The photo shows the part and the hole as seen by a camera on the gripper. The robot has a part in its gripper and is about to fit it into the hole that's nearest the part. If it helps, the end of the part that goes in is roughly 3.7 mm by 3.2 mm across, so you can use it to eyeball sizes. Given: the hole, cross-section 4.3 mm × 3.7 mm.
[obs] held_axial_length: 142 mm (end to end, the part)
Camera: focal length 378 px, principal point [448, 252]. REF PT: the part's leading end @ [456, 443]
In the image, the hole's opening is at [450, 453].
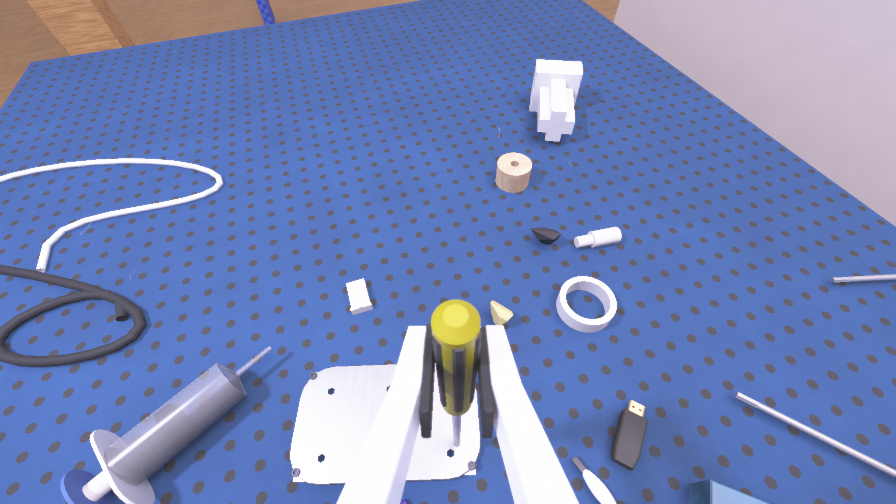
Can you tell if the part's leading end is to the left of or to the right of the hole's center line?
right
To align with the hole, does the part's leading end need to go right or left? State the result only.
left
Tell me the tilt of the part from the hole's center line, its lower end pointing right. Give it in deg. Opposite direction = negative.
0
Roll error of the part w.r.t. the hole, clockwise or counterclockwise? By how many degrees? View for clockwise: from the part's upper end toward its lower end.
Hard to tell from this view: probably between 25° clockwise and 8° counterclockwise. I'd look again from closer, or from another side.
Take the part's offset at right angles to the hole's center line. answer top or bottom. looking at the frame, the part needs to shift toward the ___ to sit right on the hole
bottom
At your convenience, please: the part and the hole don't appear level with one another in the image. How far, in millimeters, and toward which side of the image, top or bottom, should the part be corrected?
Toward the bottom, 4 mm
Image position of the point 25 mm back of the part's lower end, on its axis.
[456, 433]
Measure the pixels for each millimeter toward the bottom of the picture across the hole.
2.2
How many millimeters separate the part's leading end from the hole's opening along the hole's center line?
Unclear when looking along the axis: probably 0 to 9 mm. A side view would help.
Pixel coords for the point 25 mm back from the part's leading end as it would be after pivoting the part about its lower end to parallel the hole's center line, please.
[456, 433]
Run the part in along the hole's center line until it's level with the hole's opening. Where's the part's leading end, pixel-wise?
[456, 444]
